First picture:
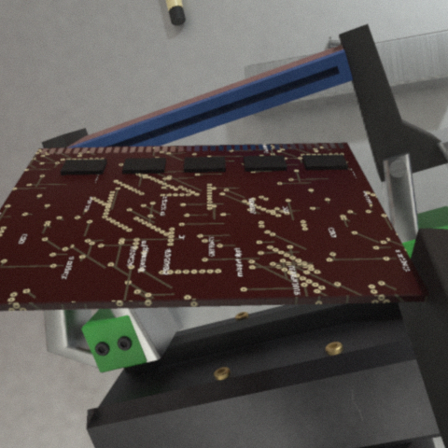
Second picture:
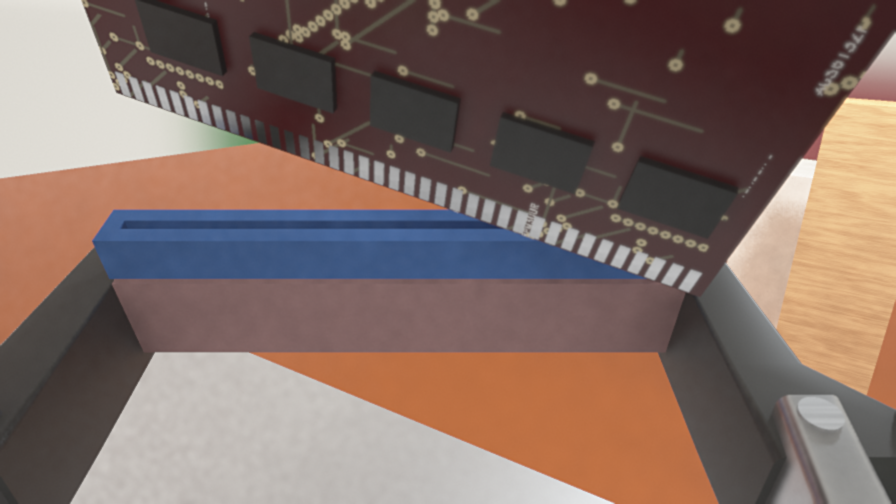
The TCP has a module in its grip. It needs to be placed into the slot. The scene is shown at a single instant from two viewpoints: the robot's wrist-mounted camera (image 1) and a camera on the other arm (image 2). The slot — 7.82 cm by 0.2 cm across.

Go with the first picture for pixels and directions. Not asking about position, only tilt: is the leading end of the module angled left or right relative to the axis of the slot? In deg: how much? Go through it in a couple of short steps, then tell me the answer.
Leading end at [193, 148]
50 mm back along its center line: [188, 254]
If it were straight, that would be at [139, 215]
The difference has a component of 45.3 px right
At about 5.51 px/mm, that's 45.3 / 5.51 = 8.2 mm
Its back end leans asin(8.2 / 50) = 9° that way, so its leading end points left
Answer: 9° left
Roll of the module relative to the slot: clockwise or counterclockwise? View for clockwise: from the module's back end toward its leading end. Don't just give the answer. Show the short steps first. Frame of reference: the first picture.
Across its leading end, its midline runs from [46, 150] to [340, 145]
Matched to the slot, that would run from [62, 195] to [335, 96]
So it's rolled about 20° clockwise
Answer: clockwise
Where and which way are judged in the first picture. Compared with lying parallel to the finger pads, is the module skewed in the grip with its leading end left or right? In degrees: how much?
3° left
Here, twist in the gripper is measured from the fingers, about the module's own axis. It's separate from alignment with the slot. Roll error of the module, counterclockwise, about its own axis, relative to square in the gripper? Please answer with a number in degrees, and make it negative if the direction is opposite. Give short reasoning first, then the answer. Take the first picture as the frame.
Across its leading end, its midline runs from [46, 150] to [340, 145]
Square in the fingers, that would run from [45, 145] to [339, 150]
So it's rolled about 2° counterclockwise
Answer: 2
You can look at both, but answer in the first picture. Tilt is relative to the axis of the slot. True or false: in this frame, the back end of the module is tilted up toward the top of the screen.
False
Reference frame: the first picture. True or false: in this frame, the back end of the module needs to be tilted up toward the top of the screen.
True
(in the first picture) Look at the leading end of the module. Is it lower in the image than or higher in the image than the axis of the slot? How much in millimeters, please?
5.2 mm lower
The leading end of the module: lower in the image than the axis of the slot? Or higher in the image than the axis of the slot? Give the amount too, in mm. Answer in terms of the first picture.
5.2 mm lower
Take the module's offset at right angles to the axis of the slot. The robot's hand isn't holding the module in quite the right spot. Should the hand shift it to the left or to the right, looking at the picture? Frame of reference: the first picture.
It should shift it to the left.
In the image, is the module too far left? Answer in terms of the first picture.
No
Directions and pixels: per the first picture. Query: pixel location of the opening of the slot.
[194, 119]
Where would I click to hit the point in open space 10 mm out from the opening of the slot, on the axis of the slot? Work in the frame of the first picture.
[187, 127]
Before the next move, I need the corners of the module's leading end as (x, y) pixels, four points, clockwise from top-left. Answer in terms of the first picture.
[45, 147], [340, 142], [339, 148], [46, 153]
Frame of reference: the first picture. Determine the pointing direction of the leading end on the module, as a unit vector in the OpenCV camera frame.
[-0.02, -0.51, 0.86]
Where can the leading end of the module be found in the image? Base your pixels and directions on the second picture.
[389, 184]
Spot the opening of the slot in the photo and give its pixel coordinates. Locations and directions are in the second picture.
[398, 224]
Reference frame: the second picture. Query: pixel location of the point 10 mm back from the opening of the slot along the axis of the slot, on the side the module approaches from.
[395, 164]
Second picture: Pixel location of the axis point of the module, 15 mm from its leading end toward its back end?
[393, 84]
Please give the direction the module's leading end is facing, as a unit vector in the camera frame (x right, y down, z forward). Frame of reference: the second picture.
[-0.10, 0.62, 0.78]
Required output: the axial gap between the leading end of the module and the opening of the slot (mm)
10.4
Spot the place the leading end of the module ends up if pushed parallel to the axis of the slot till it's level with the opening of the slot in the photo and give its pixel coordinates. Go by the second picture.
[394, 249]
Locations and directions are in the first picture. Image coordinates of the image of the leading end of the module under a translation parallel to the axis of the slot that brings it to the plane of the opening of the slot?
[201, 138]
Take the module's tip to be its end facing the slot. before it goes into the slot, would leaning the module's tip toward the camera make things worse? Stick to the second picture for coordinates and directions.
no
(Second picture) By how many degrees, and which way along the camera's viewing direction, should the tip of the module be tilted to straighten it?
12° toward the camera
